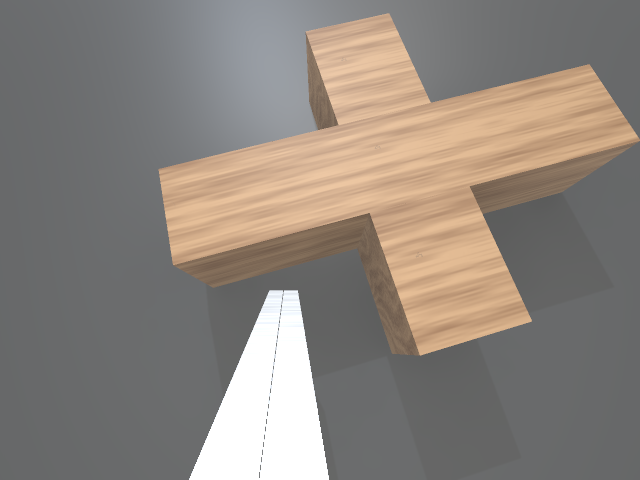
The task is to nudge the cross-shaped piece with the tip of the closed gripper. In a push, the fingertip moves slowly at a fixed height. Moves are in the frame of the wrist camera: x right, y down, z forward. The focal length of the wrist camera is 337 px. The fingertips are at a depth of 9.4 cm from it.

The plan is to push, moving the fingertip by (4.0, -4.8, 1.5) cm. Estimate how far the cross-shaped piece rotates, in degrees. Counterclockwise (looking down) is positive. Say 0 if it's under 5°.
0

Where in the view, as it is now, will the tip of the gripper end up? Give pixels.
(414, 149)

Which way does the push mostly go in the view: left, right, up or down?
up

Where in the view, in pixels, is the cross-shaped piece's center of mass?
(390, 182)

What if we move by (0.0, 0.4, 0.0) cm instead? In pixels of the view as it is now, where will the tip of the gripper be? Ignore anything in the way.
(285, 320)

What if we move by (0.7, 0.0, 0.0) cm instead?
(309, 305)

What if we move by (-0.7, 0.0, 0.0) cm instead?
(259, 305)
